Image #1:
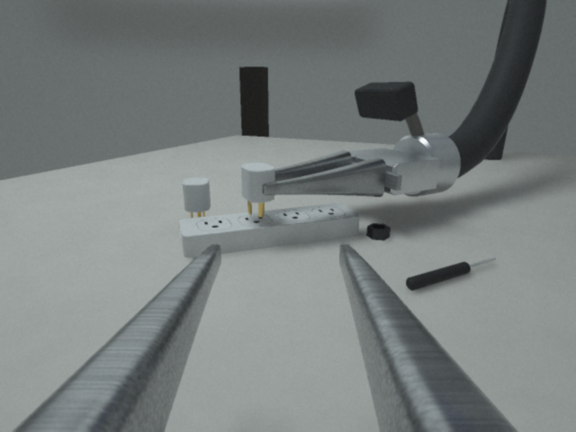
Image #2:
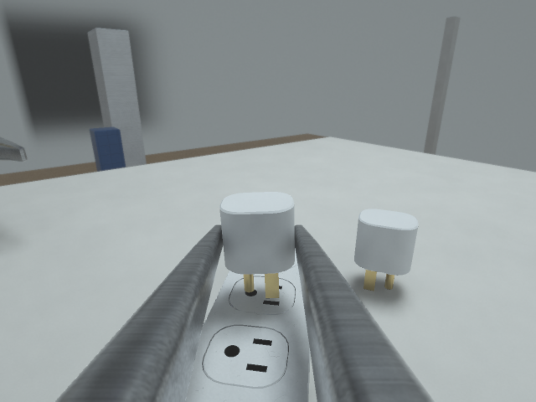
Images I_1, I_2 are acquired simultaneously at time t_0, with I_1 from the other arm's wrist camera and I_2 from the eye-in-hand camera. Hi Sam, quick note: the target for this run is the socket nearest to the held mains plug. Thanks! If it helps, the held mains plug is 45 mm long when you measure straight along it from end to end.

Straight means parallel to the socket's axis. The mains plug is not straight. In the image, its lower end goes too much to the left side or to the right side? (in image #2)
right
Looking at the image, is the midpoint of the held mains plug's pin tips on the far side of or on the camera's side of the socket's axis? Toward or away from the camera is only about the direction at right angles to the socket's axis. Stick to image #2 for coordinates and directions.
camera's side
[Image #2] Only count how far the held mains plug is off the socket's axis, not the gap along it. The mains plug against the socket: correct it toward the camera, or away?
away
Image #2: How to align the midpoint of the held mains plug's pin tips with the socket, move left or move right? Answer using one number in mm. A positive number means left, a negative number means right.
-1
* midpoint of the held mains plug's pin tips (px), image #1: (258, 214)
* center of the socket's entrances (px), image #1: (254, 219)
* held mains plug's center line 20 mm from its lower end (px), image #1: (258, 194)
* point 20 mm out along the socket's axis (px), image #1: (254, 199)
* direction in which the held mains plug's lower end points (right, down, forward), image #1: [-0.02, 0.93, 0.36]
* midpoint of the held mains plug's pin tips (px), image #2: (261, 289)
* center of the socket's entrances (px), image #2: (262, 293)
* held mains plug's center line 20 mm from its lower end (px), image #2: (259, 253)
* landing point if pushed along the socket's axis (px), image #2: (261, 297)
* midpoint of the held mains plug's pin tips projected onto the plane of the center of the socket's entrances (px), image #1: (258, 219)
